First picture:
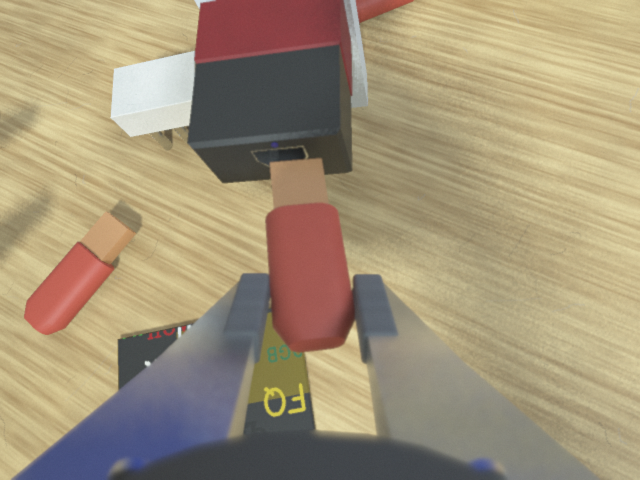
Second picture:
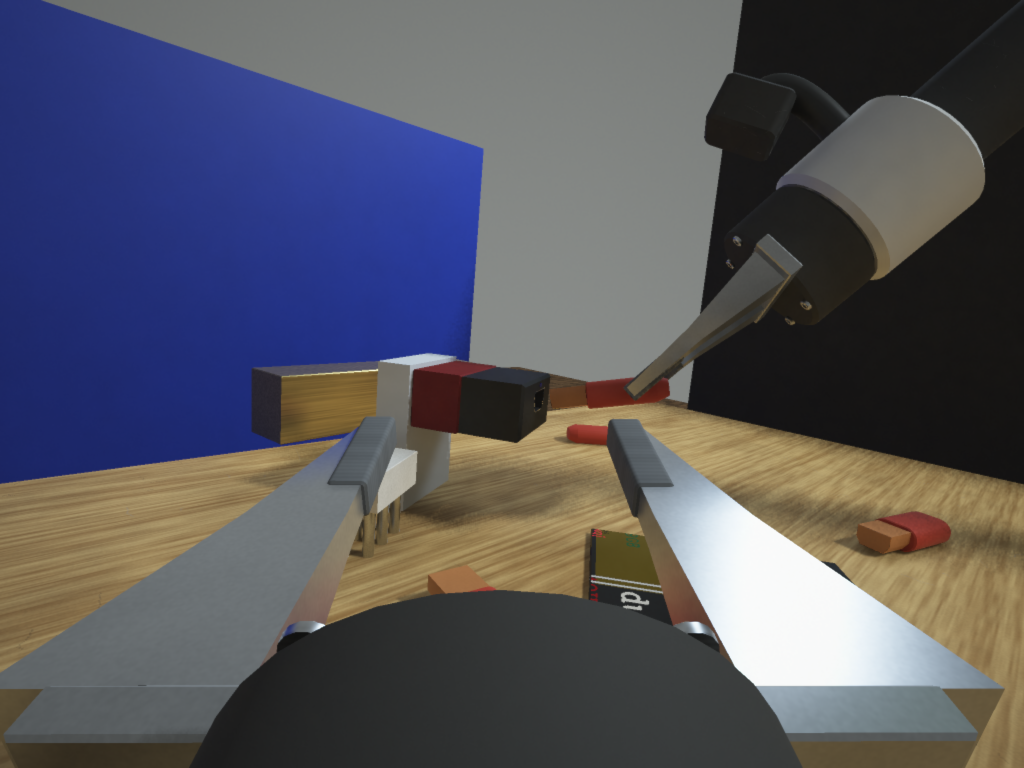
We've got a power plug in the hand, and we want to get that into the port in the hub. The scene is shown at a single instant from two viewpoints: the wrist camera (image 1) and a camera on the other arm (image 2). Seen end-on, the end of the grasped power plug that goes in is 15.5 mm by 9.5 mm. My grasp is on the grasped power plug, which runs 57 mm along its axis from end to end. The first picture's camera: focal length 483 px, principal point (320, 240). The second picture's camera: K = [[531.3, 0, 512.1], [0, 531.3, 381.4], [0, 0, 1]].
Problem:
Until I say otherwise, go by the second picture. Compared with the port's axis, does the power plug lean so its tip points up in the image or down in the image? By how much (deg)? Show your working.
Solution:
Tip at (551, 399)
50 mm back along its center line: (653, 389)
If it were straight, that would be at (653, 413)
The difference has a component of 24.8 px up in the image
At about 2.08 px/mm, that's 24.8 / 2.08 = 11.9 mm
Its back end leans asin(11.9 / 50) = 14° that way, so its tip points down in the image
Answer: 14° down

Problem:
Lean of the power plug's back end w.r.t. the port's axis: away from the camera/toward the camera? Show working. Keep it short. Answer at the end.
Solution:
If it were straight, the power plug would be seen about 77° from end-on
It's seen about 84° from end-on
Its back end leans 84 - 77 = 7° away from the camera, so its tip points toward the camera
Answer: away

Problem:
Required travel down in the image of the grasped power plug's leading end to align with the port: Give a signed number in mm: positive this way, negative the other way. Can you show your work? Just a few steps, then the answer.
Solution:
Tip at (551, 399), port at (538, 400)
Gap along the axis ≈ 5.3 mm
Pushed straight in, it lands at (541, 398)
Its miss has a component of 2.5 px up in the image
Scale that way ≈ 2.0 px/mm
Offset = 2.5 / 2.0 = 1.2 mm
Answer: 1.2

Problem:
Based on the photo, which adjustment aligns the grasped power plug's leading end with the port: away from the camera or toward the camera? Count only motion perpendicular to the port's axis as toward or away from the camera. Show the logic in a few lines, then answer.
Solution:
The second picture: tip at (551, 399), port at (538, 400)
The first picture: tip at (296, 170), port at (281, 156)
Let g be the gap along the axis, d the offset away from the second picture's camera, and s the offset downward in the second picture
s ≈ -1.3 mm
In the second picture it looks 6.4 mm out along the axis: 0.97 g + 0.25 d = 6.4
In the first picture it looks 4.7 mm across the axis (right is positive): 1.0 d + 0.09 s = 4.7
Solving: g = 5.4 mm, d = 4.8 mm
Answer: toward

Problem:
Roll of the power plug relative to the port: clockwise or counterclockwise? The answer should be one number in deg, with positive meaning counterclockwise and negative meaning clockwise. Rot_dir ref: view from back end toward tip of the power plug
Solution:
-12

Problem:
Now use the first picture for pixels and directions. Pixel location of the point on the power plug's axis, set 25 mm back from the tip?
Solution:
(304, 237)

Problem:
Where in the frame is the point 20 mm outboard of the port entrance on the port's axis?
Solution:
(279, 216)

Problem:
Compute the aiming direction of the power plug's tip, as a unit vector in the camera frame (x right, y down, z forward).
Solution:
[-0.12, -0.83, 0.54]

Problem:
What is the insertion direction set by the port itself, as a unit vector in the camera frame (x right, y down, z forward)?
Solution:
[0.00, -0.94, 0.33]

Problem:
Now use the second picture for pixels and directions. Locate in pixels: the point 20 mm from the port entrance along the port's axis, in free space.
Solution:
(578, 405)

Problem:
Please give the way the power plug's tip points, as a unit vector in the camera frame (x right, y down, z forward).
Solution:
[-0.98, 0.11, 0.17]

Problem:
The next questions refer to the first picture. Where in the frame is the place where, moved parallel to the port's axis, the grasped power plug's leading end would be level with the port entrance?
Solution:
(296, 155)

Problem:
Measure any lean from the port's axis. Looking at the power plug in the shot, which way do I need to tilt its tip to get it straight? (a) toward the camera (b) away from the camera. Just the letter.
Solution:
a

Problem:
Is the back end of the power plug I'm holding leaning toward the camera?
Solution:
Yes.

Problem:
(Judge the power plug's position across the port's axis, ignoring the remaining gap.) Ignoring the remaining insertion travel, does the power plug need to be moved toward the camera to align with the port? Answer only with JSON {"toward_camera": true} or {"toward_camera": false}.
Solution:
{"toward_camera": false}

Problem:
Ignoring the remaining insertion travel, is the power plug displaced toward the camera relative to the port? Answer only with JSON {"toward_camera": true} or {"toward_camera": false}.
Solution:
{"toward_camera": true}
